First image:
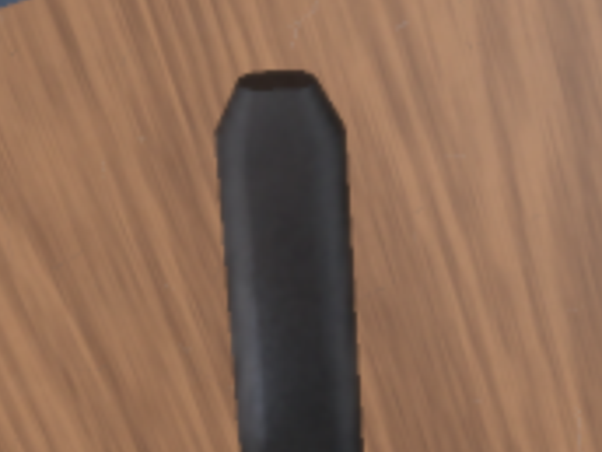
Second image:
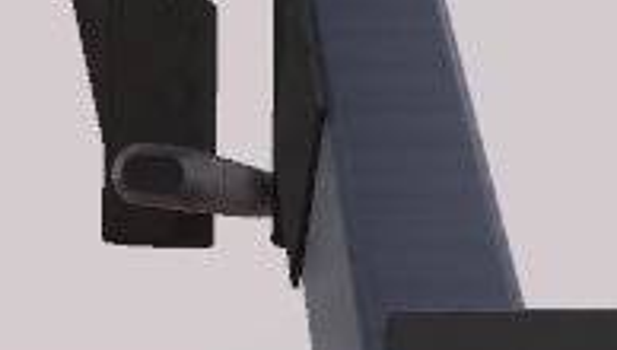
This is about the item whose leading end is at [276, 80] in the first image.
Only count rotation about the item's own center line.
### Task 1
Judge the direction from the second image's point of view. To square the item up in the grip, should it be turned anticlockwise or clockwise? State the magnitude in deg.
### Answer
Anticlockwise, 4 degrees
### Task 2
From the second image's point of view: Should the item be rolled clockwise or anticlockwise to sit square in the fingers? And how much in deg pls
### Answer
Anticlockwise, 4 degrees
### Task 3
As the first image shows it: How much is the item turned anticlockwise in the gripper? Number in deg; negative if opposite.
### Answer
-4
